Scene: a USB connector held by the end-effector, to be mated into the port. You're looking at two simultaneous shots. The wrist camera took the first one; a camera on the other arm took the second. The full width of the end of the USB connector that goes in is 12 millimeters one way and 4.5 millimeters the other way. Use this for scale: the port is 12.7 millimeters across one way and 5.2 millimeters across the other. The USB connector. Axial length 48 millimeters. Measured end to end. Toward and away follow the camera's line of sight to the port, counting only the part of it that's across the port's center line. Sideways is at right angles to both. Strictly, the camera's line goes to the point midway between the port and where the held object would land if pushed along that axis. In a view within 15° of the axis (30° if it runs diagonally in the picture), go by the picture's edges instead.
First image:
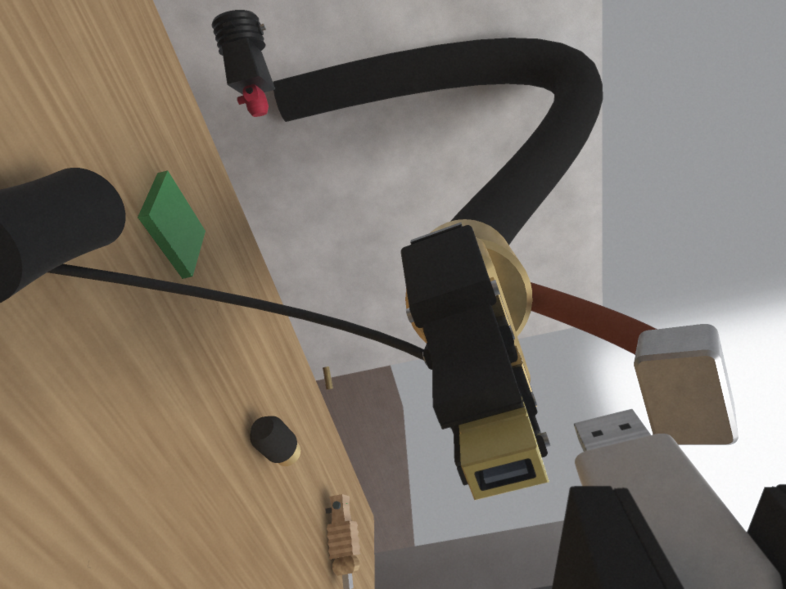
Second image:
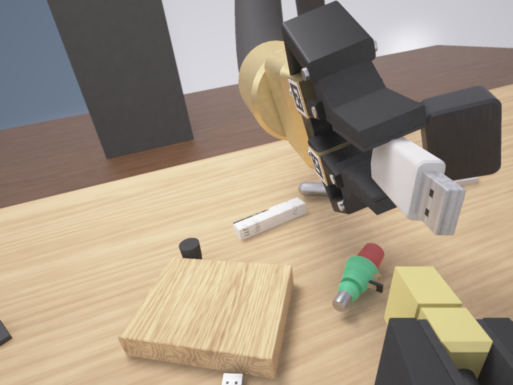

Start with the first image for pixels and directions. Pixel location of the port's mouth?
(505, 474)
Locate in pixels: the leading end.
(605, 424)
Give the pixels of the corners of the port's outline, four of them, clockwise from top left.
(473, 472), (530, 457), (537, 477), (480, 491)
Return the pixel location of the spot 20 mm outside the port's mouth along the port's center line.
(517, 544)
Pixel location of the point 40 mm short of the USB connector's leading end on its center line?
(698, 586)
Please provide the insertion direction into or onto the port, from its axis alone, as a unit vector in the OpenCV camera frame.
[0.10, -0.27, 0.96]
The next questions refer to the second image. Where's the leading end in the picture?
(450, 213)
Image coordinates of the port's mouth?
(406, 292)
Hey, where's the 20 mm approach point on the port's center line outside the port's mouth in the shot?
(380, 248)
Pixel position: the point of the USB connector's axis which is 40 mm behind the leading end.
(387, 158)
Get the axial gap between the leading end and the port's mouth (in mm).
0 mm
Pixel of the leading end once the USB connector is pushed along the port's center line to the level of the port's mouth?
(451, 214)
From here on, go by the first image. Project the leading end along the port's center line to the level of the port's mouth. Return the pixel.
(604, 424)
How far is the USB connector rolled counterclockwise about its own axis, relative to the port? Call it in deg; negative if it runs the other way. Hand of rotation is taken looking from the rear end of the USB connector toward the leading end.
-0.4
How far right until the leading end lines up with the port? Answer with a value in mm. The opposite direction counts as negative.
-23
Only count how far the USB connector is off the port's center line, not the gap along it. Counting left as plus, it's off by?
-23 mm
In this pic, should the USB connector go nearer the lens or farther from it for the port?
Farther
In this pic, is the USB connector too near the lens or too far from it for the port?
Too near
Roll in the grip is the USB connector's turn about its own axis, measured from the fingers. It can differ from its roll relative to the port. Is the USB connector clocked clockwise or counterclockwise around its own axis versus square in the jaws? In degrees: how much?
counterclockwise, 19.4°
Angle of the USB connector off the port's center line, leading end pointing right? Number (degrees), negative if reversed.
0.2
